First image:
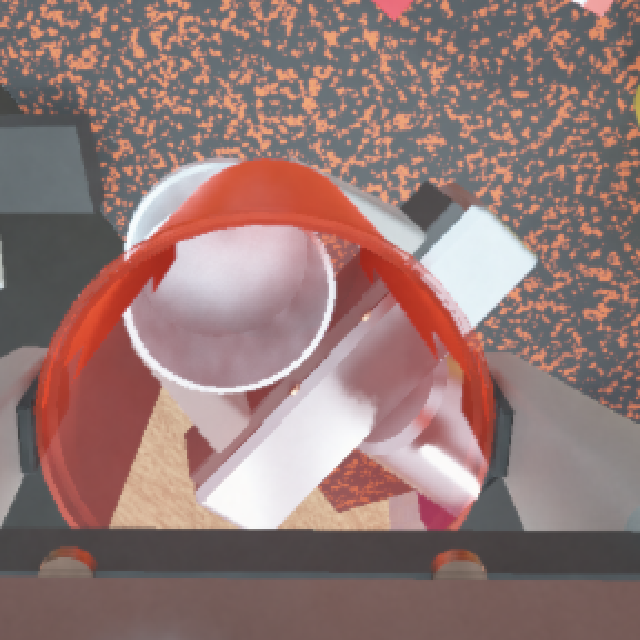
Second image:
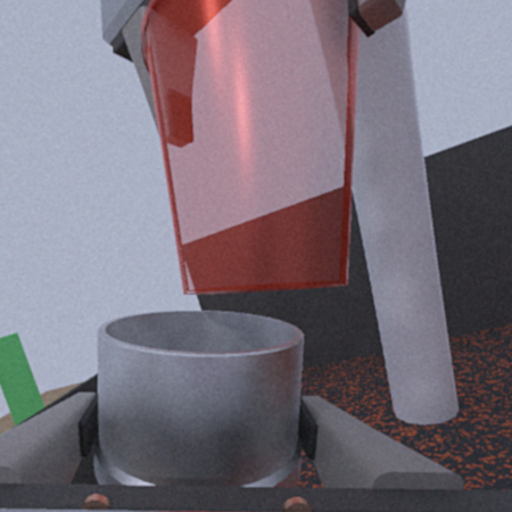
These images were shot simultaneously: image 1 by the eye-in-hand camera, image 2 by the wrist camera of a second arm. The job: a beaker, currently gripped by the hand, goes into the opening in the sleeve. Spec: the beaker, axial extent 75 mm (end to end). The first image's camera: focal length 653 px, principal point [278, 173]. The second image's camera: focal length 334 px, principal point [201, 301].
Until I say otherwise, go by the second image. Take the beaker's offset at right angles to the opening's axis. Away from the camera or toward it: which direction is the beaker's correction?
Toward the camera.
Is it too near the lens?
No
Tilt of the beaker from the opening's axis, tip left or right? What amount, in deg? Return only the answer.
5 degrees right
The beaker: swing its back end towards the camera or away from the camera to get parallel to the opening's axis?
Towards
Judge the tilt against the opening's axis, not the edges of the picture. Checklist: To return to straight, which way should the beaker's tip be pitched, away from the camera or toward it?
The tip should be pitched 7° away from the camera.
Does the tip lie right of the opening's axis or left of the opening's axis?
Right
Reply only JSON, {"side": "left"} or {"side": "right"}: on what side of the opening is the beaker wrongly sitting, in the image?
{"side": "right"}
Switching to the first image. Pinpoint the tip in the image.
[268, 252]
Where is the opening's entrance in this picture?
[231, 299]
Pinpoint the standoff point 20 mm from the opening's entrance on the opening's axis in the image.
[239, 334]
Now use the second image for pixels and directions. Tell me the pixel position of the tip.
[261, 290]
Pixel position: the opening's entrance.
[200, 326]
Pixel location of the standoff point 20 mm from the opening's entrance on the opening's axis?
[202, 258]
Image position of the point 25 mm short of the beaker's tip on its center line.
[257, 209]
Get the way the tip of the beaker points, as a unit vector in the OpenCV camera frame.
[0.06, 1.00, 0.01]
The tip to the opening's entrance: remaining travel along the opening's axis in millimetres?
10.6 mm
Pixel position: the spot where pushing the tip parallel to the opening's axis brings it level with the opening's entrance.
[260, 323]
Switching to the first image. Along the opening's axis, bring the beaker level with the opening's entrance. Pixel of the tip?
[263, 237]
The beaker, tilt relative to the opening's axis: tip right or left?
Right
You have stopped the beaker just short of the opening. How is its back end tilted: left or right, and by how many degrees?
Left, 8°
